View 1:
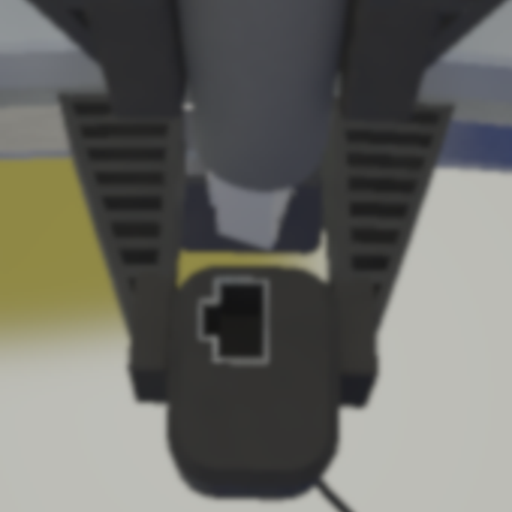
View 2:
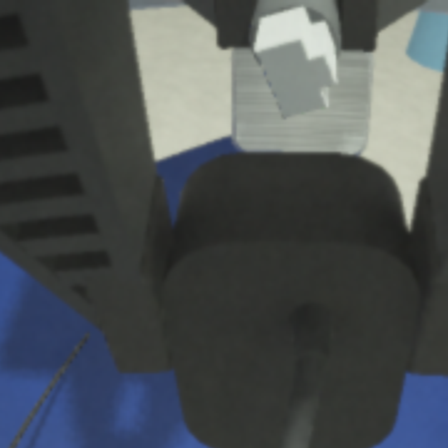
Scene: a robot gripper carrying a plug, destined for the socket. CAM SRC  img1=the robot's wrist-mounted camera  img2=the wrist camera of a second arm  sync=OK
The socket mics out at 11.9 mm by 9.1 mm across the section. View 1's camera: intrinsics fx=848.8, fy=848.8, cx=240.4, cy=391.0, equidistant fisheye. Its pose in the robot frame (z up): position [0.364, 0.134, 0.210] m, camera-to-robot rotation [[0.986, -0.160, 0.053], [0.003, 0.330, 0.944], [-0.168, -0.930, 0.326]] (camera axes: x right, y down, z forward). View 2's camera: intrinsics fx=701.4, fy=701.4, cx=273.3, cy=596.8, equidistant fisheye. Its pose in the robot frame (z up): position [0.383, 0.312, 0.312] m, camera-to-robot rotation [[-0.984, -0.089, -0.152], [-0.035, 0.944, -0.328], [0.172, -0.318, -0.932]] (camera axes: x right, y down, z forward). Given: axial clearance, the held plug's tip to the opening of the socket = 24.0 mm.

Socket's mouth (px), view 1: (241, 320)
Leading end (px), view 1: (261, 201)
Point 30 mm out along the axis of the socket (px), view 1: (244, 231)
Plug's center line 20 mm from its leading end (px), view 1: (262, 110)
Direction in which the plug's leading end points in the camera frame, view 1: [0.02, 0.25, 0.97]
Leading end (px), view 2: (292, 79)
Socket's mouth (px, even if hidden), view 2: (309, 211)
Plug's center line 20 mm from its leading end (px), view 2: (295, 33)
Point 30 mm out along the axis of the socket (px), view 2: (305, 104)
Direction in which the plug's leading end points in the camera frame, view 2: [-0.05, 0.91, -0.41]
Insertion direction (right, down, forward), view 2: [-0.02, 0.91, -0.41]
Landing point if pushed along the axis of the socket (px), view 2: (292, 162)
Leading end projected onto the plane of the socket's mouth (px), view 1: (255, 275)
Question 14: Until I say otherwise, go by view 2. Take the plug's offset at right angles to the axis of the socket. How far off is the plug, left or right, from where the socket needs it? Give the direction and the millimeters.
1.8 mm left
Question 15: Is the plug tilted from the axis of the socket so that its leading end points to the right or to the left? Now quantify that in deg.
2° left
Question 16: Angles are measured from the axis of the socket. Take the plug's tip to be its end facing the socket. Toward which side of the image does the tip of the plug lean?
Left
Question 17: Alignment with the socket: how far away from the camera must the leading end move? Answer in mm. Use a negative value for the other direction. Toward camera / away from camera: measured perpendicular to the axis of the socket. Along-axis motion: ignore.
7.0
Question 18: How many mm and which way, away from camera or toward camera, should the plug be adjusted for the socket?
7.0 mm away from the camera.
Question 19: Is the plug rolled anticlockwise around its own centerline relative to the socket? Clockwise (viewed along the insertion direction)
No
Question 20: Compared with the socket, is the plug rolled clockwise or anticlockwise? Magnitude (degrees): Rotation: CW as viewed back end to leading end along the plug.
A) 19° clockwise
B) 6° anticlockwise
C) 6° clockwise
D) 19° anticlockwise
A
